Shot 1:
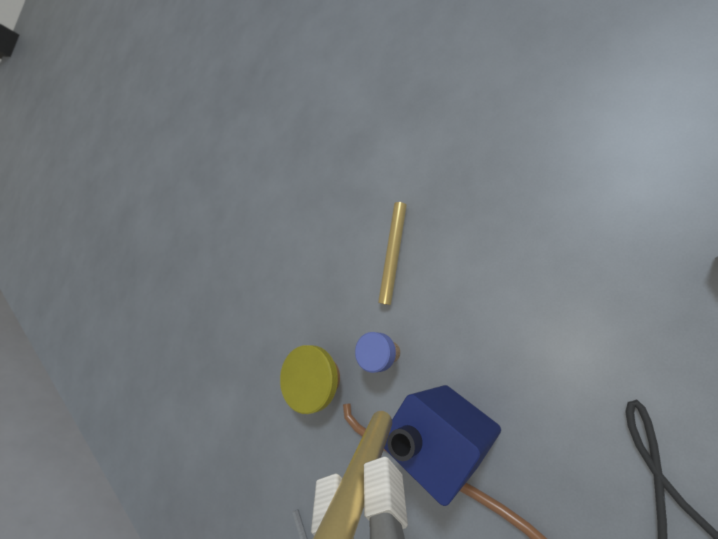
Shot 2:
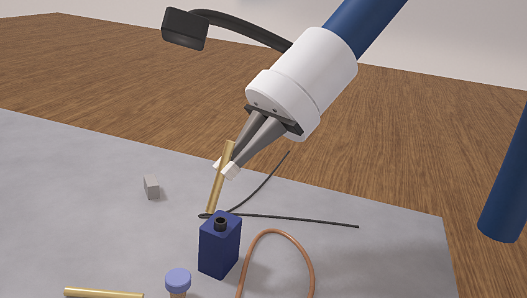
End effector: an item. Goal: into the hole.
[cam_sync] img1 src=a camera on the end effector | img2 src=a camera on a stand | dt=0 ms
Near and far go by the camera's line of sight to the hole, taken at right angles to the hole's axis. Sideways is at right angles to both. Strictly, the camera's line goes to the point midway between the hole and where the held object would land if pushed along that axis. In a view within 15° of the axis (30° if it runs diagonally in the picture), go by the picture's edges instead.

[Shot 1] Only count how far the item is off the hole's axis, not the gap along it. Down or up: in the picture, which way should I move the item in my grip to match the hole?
down

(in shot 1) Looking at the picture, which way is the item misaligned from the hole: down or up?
Up

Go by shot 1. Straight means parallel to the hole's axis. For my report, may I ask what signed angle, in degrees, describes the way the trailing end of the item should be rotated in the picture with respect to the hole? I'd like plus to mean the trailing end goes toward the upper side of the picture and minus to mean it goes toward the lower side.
+20°

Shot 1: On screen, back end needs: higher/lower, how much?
Higher, 20°

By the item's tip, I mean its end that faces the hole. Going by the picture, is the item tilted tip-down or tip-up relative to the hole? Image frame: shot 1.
tip-up

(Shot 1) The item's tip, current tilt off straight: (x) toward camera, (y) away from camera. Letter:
y

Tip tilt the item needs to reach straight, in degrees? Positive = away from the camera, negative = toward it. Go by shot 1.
-7°
